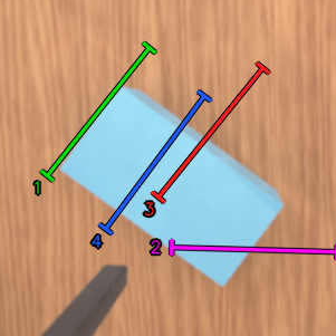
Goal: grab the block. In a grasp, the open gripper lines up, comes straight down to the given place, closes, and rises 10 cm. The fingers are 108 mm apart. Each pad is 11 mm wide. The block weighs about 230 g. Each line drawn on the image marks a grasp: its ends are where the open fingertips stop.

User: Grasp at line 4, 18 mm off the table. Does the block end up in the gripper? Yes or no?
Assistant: Yes
